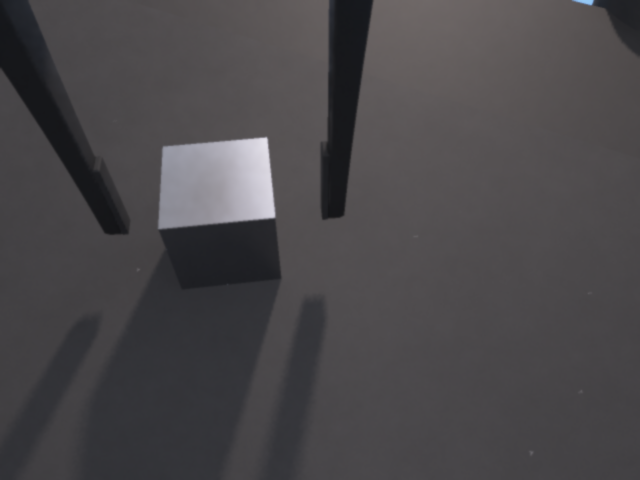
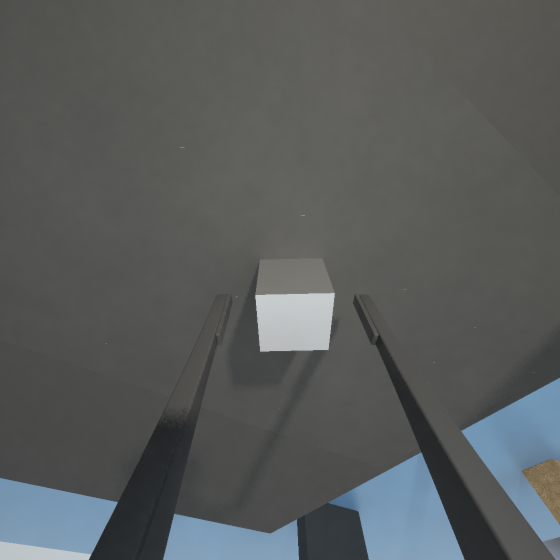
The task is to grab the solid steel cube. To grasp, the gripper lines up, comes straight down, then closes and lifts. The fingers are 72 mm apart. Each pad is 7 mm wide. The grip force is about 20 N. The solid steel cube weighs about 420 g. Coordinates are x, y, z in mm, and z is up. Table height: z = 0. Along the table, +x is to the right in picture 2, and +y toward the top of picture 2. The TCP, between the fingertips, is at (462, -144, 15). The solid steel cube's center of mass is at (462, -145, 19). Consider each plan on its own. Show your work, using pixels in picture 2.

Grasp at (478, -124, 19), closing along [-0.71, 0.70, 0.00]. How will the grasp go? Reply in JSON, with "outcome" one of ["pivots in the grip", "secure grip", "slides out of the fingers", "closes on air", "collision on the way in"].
Open fingertips: (275, 226) and (363, 309)
Their height above the table: 19 mm
Way in: clear.
The fingers overlap it by 18 mm from their tips.
They meet a corner or a slope.
That's too steep for friction to hold.
Answer: {"outcome": "slides out of the fingers"}

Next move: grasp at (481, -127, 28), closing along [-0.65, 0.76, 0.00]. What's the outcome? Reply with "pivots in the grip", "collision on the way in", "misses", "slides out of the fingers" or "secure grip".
Open fingertips: (287, 234) and (368, 325)
Their height above the table: 28 mm
Way in: clear.
The fingers overlap it by 10 mm from their tips.
They meet a corner or a slope.
That's too steep for friction to hold.
Answer: slides out of the fingers

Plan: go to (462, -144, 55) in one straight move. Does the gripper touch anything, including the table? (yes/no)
Path of the gripper's tip: (293, 298) to (298, 349)
Height above the table: 15 mm to 55 mm
Nothing is in the way.
Answer: no

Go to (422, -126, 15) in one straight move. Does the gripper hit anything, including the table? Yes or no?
Path of the gripper's tip: (293, 298) to (220, 271)
Height above the table: 15 mm to 15 mm
After 21 mm, a finger hits the solid steel cube at (330, 316).
Answer: Yes

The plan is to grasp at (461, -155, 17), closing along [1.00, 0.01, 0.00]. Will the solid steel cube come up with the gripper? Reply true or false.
Open fingertips: (230, 315) and (349, 313)
Their height above the table: 17 mm
Way in: clear.
The fingers overlap it by 21 mm from their tips.
Width at the pads: 37 mm
Once gripped, the pads press on it head-on.
Weight: about 420 g
Center of mass: (292, 302), 11 mm horizontally from the middle of where it's gripped
The pads can hold that.
Answer: true

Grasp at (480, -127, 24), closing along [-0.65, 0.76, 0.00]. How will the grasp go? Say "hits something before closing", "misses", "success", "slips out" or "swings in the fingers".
Open fingertips: (283, 230) and (363, 320)
Their height above the table: 24 mm
Way in: clear.
The fingers overlap it by 14 mm from their tips.
They meet a corner or a slope.
That's too steep for friction to hold.
Answer: slips out

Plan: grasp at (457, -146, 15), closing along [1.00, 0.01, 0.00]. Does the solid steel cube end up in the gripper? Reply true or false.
Open fingertips: (223, 301) and (344, 299)
Their height above the table: 15 mm
Way in: clear.
The fingers overlap it by 23 mm from their tips.
Width at the pads: 37 mm
Once gripped, the pads press on it head-on.
Weight: about 420 g
Center of mass: (292, 302), 1 mm horizontally from the middle of where it's gripped
The pads can hold that.
Answer: true

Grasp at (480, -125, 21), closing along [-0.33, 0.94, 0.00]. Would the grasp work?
Open fingertips: (309, 209) and (342, 322)
Their height above the table: 21 mm
Way in: clear.
The fingers overlap it by 17 mm from their tips.
They only catch its edge, so the first finger pushes it aside.
Answer: No
